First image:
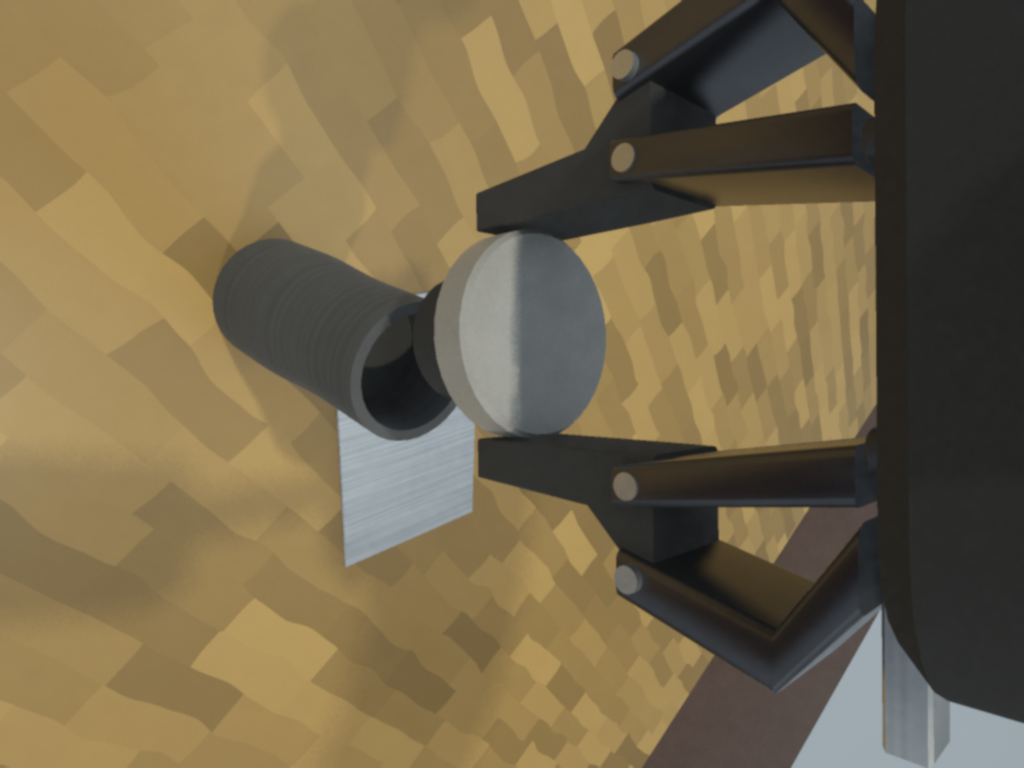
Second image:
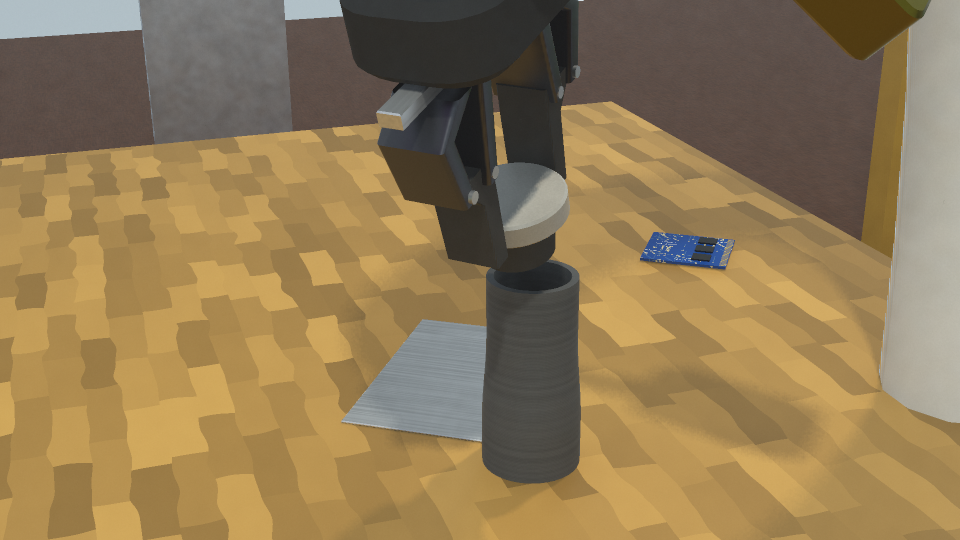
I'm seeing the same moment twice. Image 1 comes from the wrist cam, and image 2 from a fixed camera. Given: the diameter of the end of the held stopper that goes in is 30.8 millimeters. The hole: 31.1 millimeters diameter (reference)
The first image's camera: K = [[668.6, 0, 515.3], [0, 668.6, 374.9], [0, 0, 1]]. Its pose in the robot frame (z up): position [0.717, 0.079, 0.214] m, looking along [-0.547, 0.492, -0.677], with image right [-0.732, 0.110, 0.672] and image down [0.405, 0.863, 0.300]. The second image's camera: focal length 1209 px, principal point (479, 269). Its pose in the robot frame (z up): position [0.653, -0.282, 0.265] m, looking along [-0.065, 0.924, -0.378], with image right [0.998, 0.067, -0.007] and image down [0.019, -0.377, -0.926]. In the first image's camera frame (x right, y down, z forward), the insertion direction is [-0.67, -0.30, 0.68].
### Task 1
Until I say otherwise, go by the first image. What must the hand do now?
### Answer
Tilt the held stopper's rear end 17° down in the image and 6° away from the camera, pivoting on its leading end. Move the held stopper 12 mm down in the image and 4 mm away from the camera. Then push it straight in.
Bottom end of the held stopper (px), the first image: (463, 339)
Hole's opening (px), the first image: (415, 372)
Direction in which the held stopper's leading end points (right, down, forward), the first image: [-0.70, 0.01, 0.72]
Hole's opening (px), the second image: (532, 275)
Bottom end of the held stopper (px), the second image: (518, 248)
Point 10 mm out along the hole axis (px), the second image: (532, 251)
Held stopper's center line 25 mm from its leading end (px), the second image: (509, 195)
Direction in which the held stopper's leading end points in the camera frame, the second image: [0.15, 0.78, 0.61]
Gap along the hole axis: 16 mm
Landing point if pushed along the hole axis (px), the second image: (517, 286)
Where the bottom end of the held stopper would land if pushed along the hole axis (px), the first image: (424, 322)
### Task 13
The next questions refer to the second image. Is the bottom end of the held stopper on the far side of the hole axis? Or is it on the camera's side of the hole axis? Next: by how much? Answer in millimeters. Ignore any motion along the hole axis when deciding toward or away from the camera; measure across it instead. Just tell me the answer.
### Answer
Camera's side, 12 mm
